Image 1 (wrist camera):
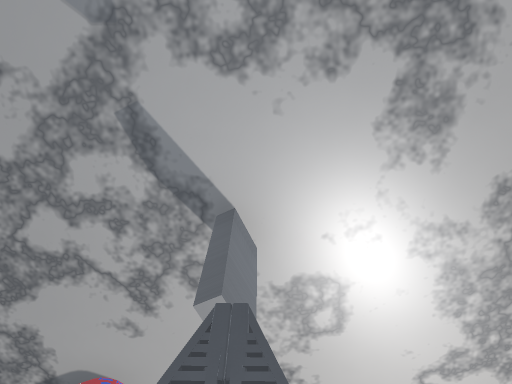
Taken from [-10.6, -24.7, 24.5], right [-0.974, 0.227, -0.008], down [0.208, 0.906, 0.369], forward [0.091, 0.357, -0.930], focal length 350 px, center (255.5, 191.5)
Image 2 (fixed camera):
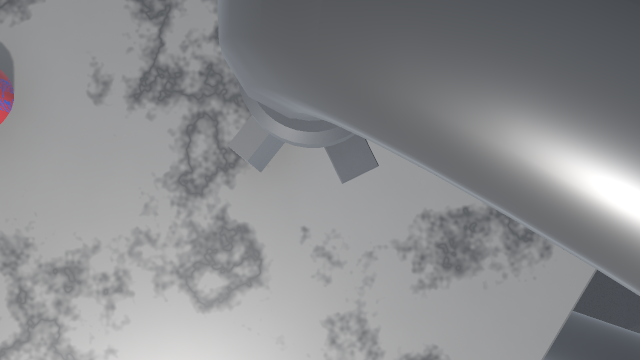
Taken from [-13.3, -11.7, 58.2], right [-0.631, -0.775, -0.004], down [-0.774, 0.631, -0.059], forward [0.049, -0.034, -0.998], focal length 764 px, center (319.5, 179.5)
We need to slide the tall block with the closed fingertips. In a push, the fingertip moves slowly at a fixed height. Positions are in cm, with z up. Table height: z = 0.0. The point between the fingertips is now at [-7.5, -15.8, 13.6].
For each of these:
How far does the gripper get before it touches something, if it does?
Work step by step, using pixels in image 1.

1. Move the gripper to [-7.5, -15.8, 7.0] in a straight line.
Path of the gripper's tip: [232, 312] to [240, 232]
Height above the table: 13.6 cm to 7.0 cm
Nothing is in the way.
Answer: All the way
